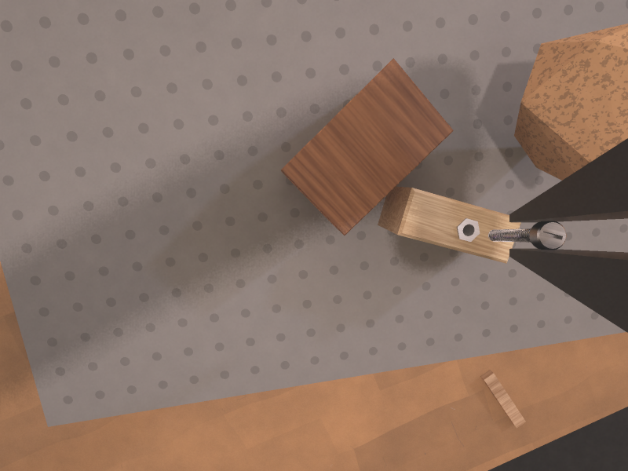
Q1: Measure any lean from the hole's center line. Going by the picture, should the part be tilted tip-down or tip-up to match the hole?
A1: tip-up

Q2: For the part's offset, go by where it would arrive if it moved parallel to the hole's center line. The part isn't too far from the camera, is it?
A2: No, it isn't.

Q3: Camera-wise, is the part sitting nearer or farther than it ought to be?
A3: nearer

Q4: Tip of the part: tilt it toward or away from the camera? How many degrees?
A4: Toward, 7°

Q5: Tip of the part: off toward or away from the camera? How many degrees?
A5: Away, 7°
